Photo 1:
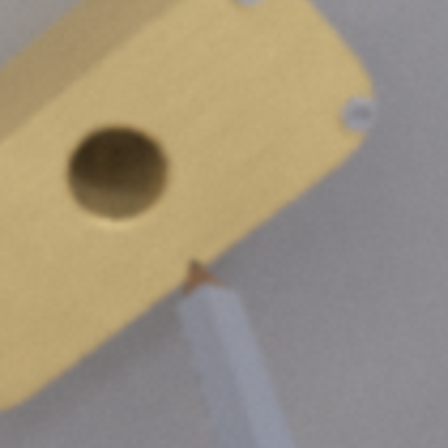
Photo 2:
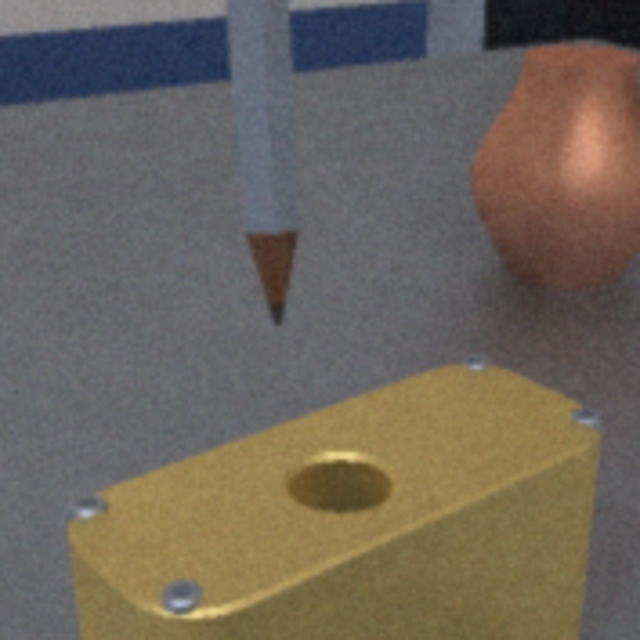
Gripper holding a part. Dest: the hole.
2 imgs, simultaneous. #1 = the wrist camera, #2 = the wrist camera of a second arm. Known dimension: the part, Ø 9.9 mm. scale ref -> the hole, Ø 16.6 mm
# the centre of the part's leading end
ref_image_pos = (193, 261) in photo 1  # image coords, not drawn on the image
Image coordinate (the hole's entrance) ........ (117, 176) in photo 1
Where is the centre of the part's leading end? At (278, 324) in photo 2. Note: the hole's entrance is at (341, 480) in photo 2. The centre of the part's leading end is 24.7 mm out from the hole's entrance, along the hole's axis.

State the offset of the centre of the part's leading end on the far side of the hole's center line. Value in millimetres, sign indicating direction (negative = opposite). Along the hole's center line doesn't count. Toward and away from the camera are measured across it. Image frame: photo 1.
+8.0
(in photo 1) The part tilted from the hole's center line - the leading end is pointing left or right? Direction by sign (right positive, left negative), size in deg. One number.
-1
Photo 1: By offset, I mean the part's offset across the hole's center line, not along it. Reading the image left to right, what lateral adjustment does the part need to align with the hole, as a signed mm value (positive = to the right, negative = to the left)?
-8.4 mm
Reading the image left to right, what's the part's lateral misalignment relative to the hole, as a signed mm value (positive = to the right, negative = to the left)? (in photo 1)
+8.4 mm
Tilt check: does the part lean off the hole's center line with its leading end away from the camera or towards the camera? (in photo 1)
towards
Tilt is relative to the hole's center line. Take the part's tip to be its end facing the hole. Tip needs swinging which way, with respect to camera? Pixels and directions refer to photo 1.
Away from the camera.
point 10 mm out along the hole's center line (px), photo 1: (120, 195)
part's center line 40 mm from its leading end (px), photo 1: (241, 409)
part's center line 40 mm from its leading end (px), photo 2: (260, 61)
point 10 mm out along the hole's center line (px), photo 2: (341, 425)
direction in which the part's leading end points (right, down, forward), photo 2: [0.05, 0.95, 0.30]
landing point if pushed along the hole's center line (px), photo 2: (281, 461)
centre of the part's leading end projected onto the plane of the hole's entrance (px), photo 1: (177, 209)
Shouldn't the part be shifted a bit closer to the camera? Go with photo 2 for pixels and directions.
Yes
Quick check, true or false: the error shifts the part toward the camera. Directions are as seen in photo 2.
False
